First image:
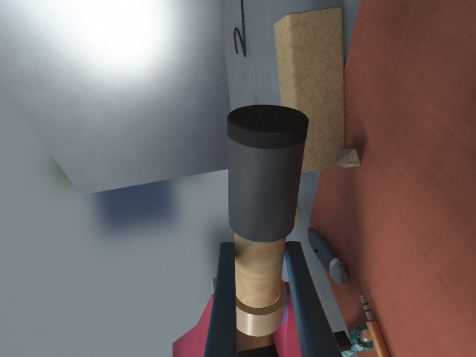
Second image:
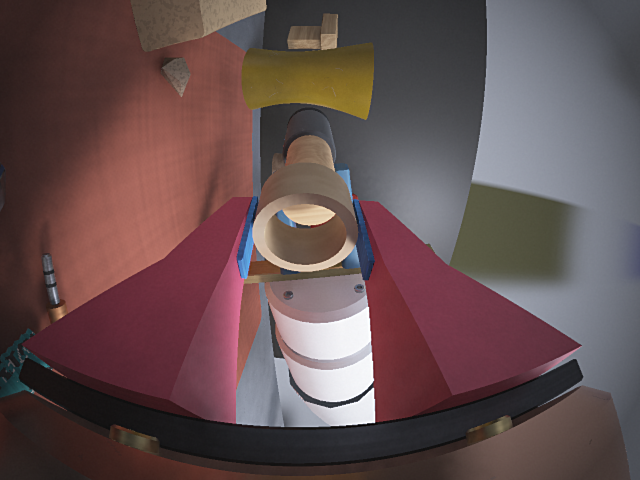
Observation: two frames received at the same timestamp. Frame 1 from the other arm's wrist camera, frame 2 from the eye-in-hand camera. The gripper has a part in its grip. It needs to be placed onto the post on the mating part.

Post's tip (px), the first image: [256, 287]
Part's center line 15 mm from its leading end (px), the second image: [305, 236]
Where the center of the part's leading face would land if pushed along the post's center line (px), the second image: [305, 189]
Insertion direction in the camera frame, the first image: [0.01, -0.86, -0.51]
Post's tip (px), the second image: [310, 202]
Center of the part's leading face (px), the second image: [305, 202]
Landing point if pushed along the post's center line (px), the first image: [258, 278]
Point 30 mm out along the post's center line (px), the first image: [254, 329]
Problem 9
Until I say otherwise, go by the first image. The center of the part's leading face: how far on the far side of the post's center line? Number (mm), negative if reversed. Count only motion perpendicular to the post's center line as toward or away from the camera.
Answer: +5
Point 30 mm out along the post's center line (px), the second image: [312, 272]
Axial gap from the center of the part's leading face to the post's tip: 7 mm
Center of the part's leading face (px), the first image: [257, 288]
